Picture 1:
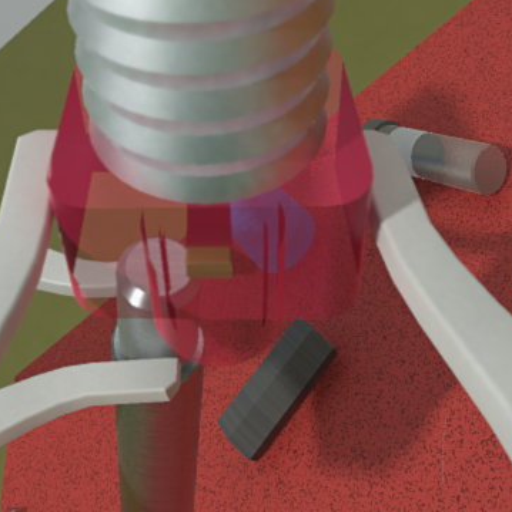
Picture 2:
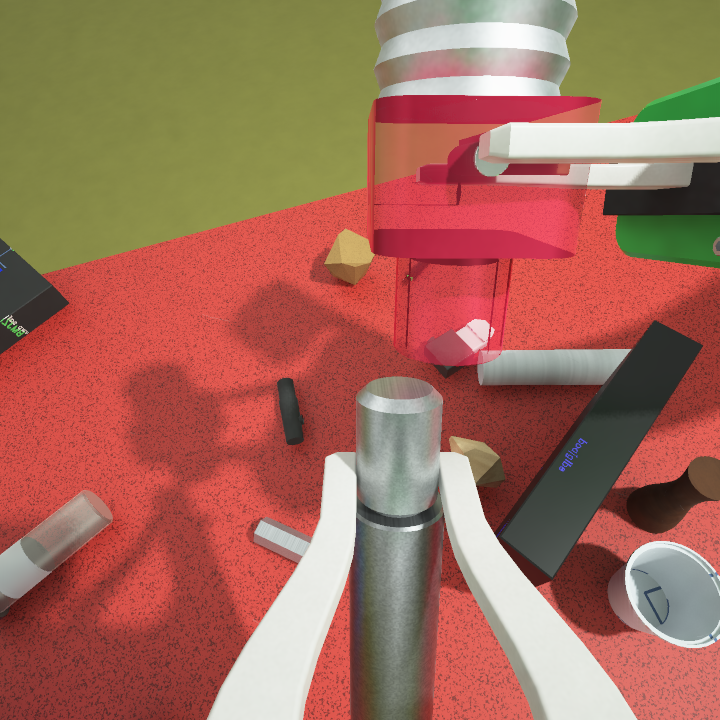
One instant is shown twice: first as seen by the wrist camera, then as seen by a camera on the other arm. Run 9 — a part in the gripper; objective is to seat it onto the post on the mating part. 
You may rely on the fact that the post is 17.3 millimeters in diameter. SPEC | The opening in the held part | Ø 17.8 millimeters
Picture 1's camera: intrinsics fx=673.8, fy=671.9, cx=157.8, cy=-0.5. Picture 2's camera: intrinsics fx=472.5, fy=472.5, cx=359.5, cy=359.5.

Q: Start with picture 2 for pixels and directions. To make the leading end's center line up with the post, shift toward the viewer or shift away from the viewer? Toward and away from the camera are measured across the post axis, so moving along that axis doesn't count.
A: Toward
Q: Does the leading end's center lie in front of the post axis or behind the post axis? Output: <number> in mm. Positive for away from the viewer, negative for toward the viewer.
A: 13
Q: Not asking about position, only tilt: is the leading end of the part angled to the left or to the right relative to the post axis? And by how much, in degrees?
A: Left, 1.1°
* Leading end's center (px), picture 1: [217, 303]
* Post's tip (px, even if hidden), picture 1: [159, 265]
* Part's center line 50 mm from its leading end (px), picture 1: [204, 86]
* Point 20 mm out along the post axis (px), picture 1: [159, 195]
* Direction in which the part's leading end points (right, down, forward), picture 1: [0.08, 0.84, 0.53]
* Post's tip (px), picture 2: [399, 387]
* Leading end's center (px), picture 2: [446, 346]
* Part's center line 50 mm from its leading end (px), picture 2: [467, 83]
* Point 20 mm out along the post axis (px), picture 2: [402, 286]
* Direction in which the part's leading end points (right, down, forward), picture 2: [-0.01, 0.93, 0.37]
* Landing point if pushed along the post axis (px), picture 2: [445, 369]
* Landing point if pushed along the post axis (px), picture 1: [215, 321]
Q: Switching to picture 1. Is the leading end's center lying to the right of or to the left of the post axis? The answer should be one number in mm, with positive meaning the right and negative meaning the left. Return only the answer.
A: 11
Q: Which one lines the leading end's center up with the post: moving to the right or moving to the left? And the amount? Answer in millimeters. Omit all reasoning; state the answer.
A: Left, 11 mm
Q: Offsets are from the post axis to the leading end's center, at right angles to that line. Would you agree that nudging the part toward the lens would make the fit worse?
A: Yes
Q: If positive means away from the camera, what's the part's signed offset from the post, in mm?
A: -11 mm
